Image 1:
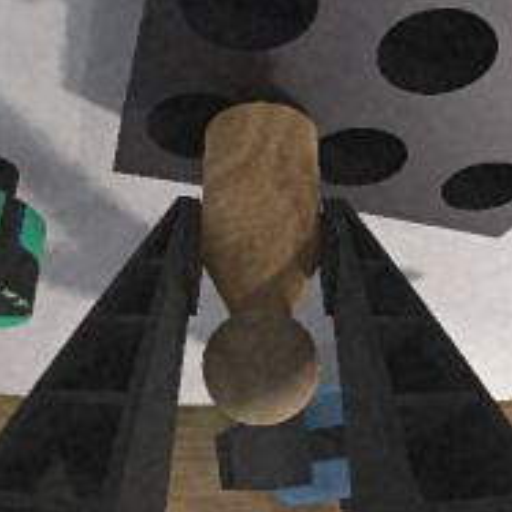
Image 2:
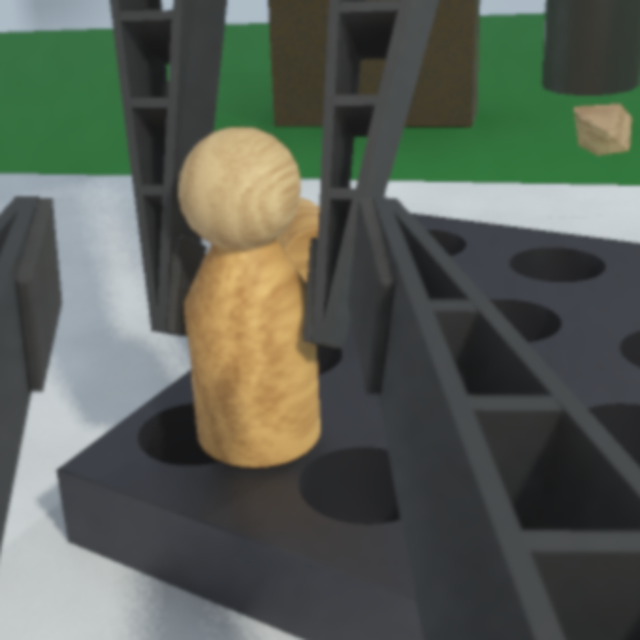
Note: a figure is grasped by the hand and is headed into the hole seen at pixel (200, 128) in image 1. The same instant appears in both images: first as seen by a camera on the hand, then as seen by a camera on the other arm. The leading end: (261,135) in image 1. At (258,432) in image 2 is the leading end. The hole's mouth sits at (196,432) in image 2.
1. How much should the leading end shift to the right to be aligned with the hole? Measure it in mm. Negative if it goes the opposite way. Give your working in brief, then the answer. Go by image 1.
Leading end at (261,135), hole at (200,128)
Gap along the axis ≈ 1.8 mm
Pushed straight in, it lands at (261,129)
Its miss has a component of 60.5 px to the right
Scale that way ≈ 4.26 px/mm
Offset = 60.5 / 4.26 = 14.2 mm
Final answer: -14.2
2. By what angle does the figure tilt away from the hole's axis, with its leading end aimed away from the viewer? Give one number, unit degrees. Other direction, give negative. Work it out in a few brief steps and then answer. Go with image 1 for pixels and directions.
If it were straight, the figure would be seen about 52° from end-on
It's seen about 54° from end-on
Its back end leans 54 - 52 = 2° away from the viewer, so its leading end points toward the viewer
Final answer: -2
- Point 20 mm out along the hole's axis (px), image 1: (195,200)
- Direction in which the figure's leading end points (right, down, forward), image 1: [0.01, -0.91, 0.41]
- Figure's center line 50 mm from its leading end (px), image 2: (241,213)
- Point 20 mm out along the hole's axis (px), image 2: (188,350)
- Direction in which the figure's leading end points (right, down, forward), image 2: [0.10, 0.90, 0.43]
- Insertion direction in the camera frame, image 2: [0.09, 0.91, 0.40]
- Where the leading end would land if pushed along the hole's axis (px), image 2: (259,439)
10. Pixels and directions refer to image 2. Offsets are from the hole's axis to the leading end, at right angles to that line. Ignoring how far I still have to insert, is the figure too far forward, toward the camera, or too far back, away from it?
It's too far forward.
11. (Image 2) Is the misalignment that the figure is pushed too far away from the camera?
No
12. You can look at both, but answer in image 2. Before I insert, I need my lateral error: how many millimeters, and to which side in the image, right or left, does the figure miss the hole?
13.4 mm, right
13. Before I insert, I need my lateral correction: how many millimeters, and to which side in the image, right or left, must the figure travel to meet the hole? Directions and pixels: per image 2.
13.4 mm, left
